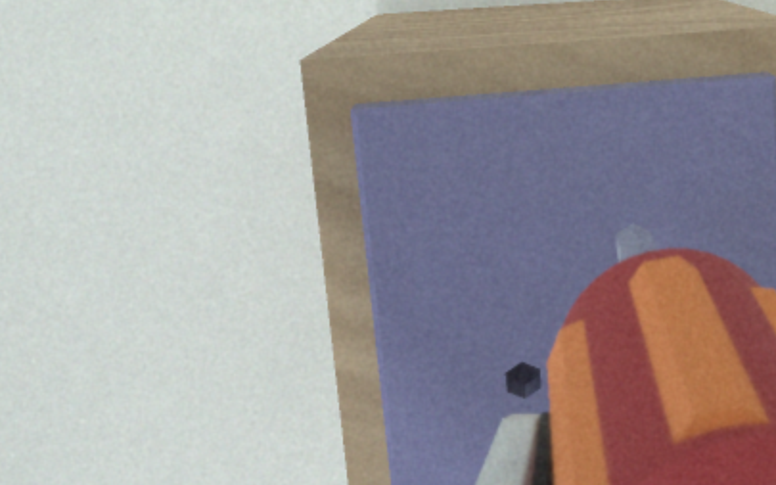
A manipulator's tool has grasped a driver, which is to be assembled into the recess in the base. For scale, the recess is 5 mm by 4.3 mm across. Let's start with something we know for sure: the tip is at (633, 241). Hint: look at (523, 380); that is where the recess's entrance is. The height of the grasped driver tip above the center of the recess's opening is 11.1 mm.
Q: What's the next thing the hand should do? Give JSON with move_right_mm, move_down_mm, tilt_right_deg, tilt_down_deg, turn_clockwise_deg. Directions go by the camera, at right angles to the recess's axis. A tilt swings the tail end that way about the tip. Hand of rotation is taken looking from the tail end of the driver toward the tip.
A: {"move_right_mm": -13.3, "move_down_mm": 19.7, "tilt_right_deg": 0, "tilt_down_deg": -2, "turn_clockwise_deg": -3}
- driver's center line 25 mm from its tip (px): (653, 301)
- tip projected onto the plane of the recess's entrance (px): (625, 223)
